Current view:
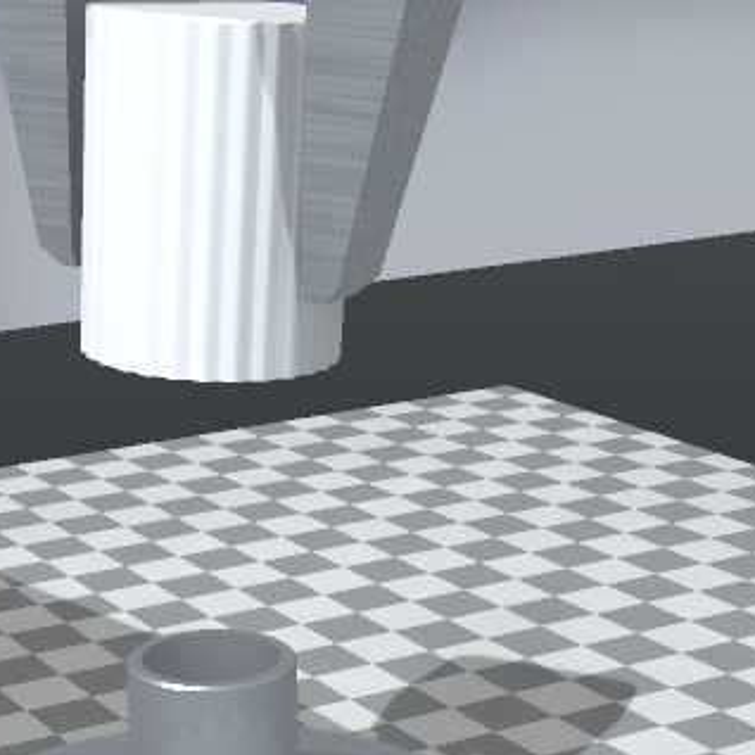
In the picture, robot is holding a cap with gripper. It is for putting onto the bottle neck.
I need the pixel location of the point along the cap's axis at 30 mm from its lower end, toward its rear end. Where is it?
[222, 29]

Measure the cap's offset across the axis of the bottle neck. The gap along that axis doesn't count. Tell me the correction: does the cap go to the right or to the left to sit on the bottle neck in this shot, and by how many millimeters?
To the left, 1 millimeter

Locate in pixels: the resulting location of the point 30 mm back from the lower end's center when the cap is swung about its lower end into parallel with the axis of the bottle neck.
[202, 29]

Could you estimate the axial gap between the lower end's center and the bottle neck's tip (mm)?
33 mm

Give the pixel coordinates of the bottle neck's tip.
[211, 656]

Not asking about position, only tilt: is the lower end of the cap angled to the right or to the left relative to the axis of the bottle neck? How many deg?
Left, 4°

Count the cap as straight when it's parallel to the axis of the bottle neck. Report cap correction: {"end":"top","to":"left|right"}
{"end":"top","to":"left"}

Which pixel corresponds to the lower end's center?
[210, 350]

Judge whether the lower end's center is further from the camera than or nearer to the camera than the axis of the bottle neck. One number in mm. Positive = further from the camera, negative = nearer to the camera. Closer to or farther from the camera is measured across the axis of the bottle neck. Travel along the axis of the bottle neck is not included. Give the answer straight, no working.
-4

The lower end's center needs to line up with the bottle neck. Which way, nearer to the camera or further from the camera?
Further

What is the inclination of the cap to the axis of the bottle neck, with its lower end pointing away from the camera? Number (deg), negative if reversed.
1

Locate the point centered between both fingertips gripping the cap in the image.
[205, 279]

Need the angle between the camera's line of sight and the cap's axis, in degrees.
77°

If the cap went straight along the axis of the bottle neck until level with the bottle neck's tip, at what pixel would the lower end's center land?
[218, 671]
